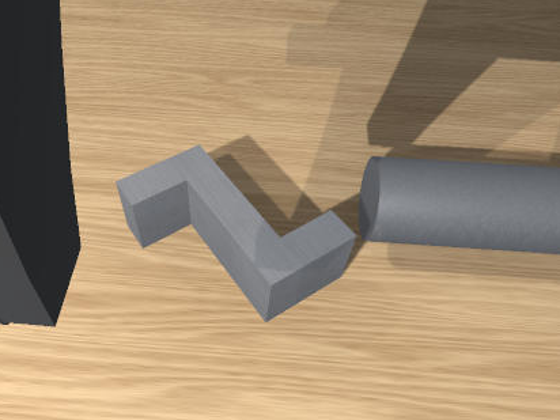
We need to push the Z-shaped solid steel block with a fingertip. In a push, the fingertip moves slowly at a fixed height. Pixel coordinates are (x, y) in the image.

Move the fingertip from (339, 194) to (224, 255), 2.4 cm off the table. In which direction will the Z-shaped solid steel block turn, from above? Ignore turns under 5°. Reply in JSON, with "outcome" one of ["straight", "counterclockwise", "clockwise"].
{"outcome": "clockwise"}
